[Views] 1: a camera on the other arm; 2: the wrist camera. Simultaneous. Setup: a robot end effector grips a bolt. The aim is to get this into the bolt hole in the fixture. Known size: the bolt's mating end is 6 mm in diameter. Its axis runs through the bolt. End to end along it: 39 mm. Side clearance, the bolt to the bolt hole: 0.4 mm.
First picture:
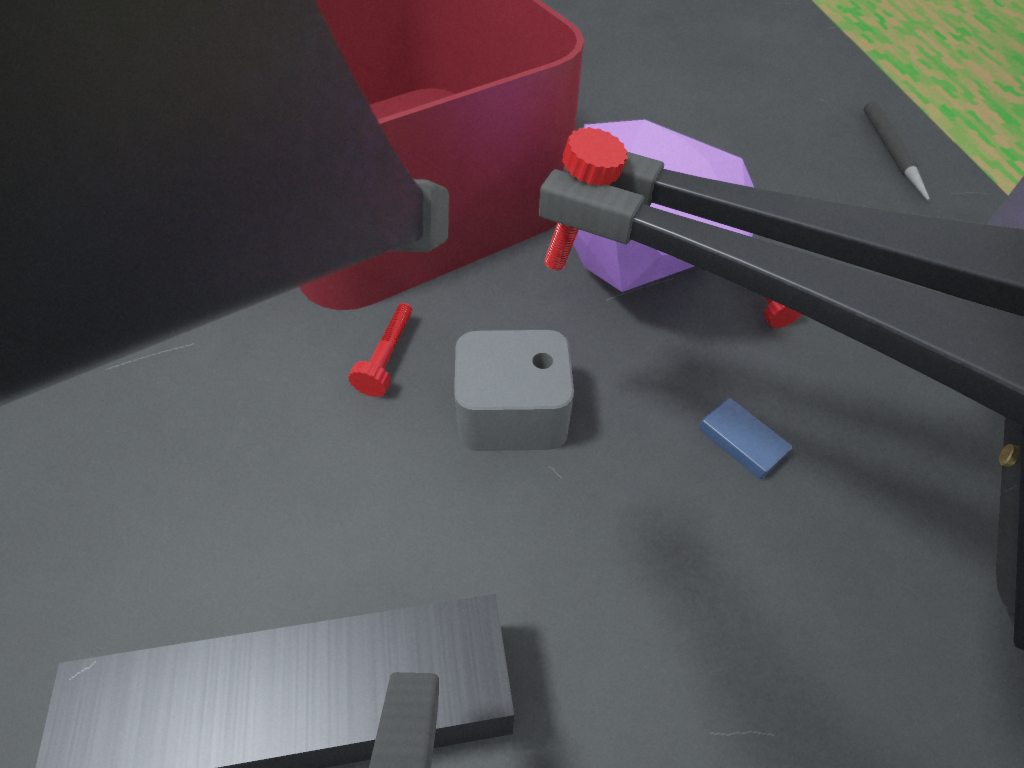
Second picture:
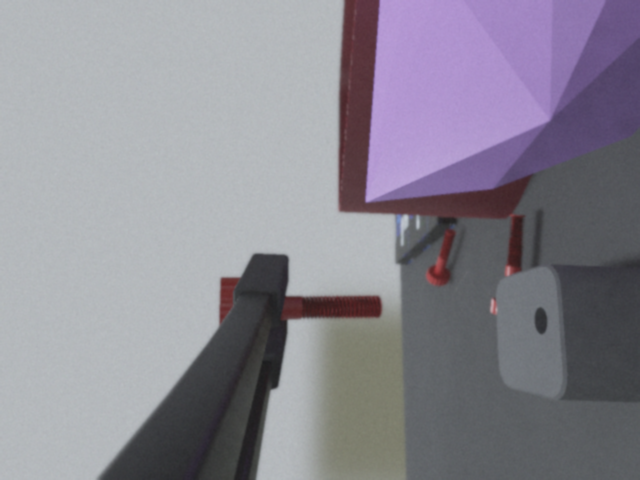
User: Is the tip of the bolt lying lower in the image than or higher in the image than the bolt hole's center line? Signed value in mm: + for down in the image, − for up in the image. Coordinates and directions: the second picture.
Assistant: -2.0
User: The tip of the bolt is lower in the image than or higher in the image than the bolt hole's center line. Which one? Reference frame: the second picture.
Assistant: higher
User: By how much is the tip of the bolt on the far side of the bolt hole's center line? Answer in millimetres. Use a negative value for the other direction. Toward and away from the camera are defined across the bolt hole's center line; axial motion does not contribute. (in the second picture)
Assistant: -1.2
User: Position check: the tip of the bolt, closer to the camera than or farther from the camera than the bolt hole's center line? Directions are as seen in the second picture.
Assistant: closer
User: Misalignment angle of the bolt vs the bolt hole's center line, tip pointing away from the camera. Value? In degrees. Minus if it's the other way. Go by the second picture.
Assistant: 11
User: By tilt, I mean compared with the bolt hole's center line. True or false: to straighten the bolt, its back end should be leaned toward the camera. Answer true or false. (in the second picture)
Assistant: false
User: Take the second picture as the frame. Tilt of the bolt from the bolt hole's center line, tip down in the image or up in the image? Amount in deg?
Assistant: up, 3 deg
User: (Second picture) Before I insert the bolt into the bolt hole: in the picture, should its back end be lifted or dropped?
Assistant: Lifted
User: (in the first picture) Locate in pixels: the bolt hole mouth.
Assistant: x=542, y=360
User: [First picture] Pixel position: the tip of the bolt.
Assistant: x=554, y=263
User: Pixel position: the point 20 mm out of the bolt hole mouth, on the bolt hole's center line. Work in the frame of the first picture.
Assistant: x=545, y=320
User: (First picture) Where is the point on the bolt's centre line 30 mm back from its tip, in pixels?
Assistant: x=586, y=177
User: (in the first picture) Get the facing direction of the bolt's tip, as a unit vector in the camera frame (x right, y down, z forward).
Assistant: [-0.20, 0.53, 0.83]
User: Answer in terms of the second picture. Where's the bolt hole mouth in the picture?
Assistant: x=540, y=320
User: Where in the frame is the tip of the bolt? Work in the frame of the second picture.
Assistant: x=378, y=306
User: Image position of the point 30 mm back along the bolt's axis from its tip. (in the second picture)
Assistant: x=257, y=307
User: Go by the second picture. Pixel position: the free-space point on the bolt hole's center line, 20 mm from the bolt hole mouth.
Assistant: x=462, y=317
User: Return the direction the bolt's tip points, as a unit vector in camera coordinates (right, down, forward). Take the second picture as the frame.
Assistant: [0.97, 0.02, 0.22]
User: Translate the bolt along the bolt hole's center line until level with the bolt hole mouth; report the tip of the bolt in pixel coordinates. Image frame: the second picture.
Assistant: x=542, y=312
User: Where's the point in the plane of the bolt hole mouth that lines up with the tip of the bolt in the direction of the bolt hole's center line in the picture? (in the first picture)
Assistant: x=546, y=356
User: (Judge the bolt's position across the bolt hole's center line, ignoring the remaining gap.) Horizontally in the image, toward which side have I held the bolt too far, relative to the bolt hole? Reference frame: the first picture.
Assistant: The right.
